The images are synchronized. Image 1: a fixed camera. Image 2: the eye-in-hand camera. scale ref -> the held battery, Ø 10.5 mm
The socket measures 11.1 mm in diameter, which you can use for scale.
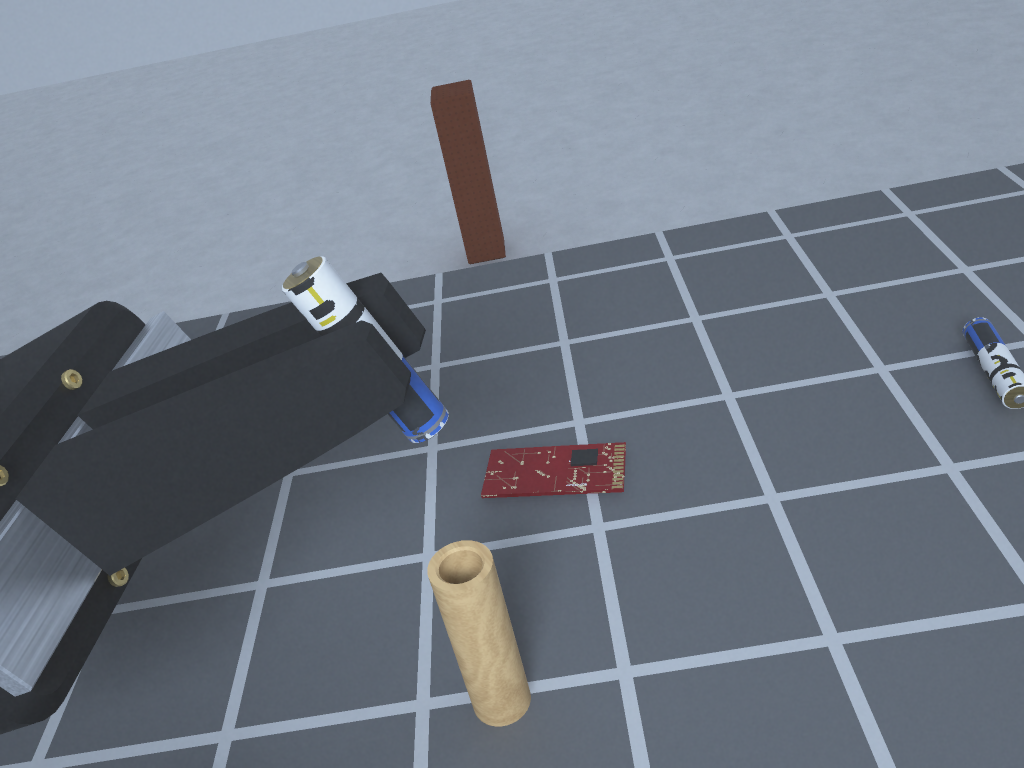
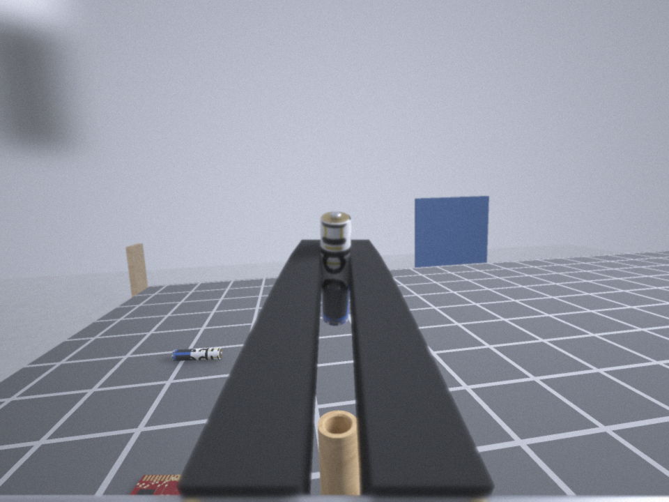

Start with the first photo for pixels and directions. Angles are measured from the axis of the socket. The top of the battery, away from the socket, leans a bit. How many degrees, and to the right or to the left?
20° to the left
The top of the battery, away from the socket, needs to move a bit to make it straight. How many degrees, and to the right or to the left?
20° to the right
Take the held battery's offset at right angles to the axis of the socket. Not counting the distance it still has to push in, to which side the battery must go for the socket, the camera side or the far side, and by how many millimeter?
To the far side, 1.6 mm.
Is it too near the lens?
Yes
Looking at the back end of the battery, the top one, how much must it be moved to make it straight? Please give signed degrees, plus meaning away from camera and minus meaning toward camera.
-6°
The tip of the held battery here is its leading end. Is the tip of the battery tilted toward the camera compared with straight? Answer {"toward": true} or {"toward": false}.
{"toward": true}
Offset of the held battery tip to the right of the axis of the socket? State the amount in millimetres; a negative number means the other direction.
2.6
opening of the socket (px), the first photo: x=459, y=564
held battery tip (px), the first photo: x=429, y=426
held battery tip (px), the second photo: x=335, y=317
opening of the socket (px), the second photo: x=337, y=423
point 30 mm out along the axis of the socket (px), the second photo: x=335, y=354
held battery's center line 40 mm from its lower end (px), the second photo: x=335, y=227
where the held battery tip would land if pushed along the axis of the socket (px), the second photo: x=339, y=418
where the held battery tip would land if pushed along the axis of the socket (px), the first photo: x=471, y=566
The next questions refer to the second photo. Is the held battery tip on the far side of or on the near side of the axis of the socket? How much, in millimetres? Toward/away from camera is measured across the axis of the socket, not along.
far side, 3.0 mm
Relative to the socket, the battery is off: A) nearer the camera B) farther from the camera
B
